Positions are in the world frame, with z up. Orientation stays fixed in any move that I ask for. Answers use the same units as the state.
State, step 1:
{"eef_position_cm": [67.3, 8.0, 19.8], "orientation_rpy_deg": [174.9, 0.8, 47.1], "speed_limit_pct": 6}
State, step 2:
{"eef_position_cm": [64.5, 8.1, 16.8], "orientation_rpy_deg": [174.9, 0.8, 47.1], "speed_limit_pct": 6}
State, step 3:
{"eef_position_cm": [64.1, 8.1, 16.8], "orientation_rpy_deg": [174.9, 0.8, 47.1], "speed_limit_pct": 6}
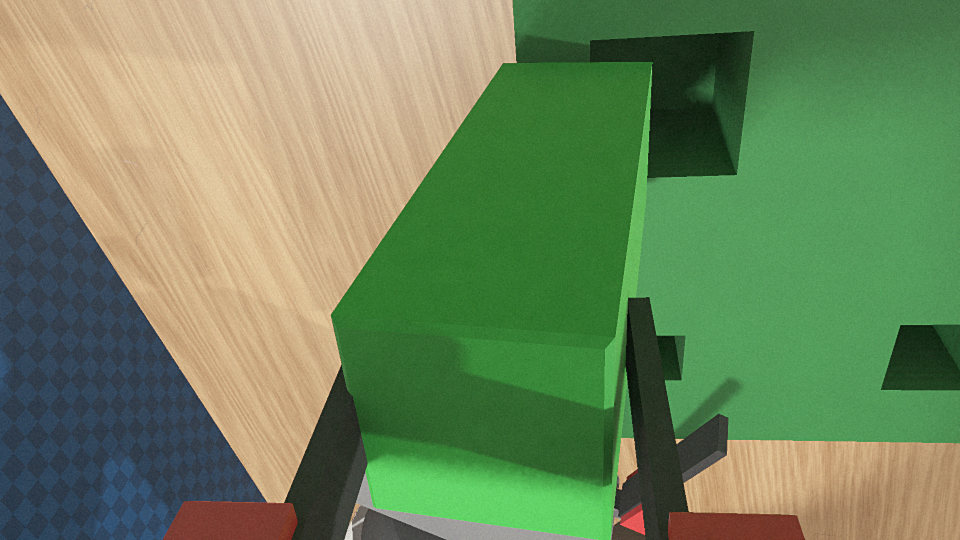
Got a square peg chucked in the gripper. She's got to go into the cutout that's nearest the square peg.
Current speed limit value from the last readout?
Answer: 6%
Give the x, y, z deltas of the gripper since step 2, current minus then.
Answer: [-0.4, 0.0, 0.0]
